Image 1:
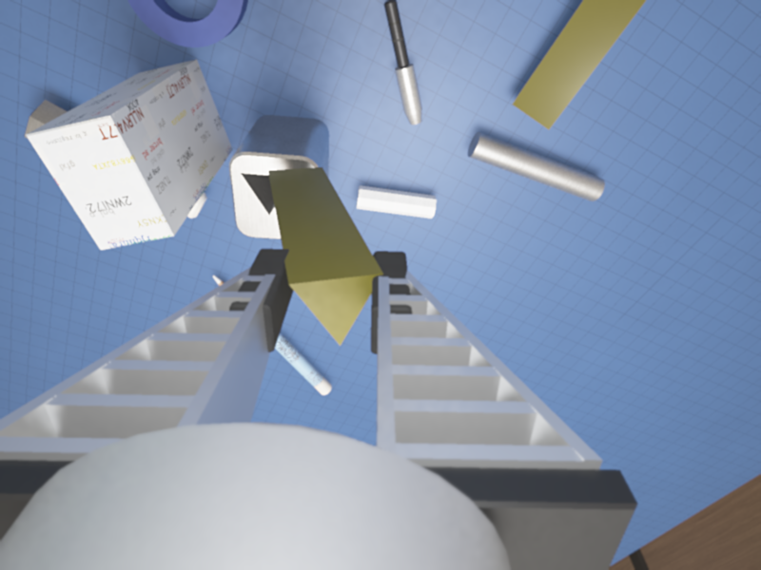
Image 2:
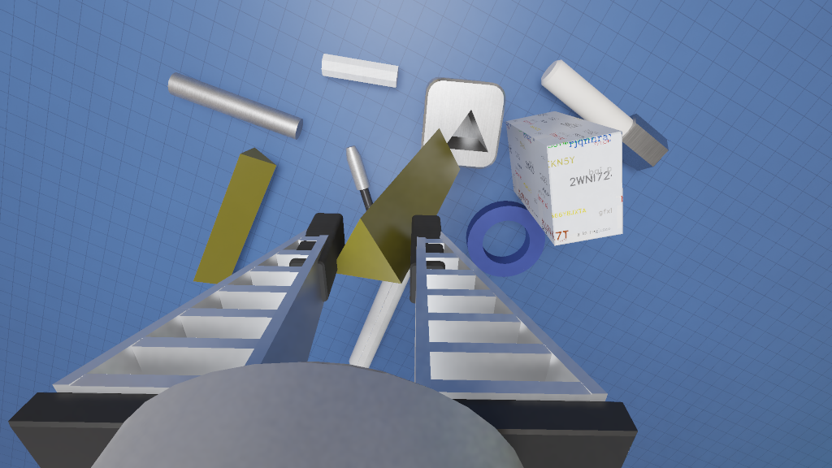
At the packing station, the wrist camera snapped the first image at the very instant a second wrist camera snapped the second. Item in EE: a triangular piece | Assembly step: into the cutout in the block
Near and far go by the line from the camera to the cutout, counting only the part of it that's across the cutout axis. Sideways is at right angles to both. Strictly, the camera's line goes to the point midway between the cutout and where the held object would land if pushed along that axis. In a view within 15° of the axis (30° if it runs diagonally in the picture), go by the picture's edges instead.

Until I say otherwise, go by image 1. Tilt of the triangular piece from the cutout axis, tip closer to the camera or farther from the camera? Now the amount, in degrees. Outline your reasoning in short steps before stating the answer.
Tip at (296, 183)
50 mm back along its center line: (310, 224)
If it were straight, that would be at (278, 241)
The difference has a component of 25.2 px closer to the camera
At about 2.44 px/mm, that's 25.2 / 2.44 = 10.3 mm
Its back end leans asin(10.3 / 50) = 12° that way, so its tip points farther from the camera
Answer: 12° farther
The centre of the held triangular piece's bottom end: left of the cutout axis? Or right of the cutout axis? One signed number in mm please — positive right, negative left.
11.1
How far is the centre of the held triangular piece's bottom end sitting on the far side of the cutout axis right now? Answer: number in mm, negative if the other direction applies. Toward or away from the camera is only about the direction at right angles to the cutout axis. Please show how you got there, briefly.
Tip at (296, 183), cutout at (267, 189)
Gap along the axis ≈ 10.9 mm
Pushed straight in, it lands at (299, 174)
Its miss has a component of 26.0 px closer to the camera
Scale that way ≈ 1.96 px/mm
Offset = 26.0 / 1.96 = 13.3 mm
Answer: -13.3
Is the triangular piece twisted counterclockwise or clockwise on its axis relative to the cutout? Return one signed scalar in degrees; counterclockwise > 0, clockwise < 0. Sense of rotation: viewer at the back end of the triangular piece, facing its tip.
4
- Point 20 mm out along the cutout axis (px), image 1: (259, 208)
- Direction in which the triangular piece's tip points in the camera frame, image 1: [-0.25, -0.47, 0.85]
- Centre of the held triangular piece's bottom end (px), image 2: (438, 154)
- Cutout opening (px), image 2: (467, 136)
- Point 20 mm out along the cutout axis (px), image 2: (471, 142)
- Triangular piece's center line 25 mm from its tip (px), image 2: (426, 170)
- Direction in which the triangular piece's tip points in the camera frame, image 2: [0.25, -0.48, 0.84]
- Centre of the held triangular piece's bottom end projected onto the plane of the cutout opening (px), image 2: (437, 150)
